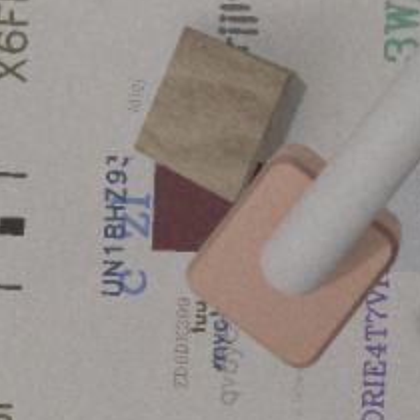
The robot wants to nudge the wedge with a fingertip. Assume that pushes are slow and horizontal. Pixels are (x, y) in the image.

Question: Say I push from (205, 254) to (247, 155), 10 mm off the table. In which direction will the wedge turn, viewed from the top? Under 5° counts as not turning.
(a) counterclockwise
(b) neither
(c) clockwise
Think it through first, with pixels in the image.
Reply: In the image, it goes mostly up.
The center of mass is at (226, 117).
The push's line passes right of the center of mass.
Pushing up, right of the center of mass, turns it counterclockwise.
Answer: a
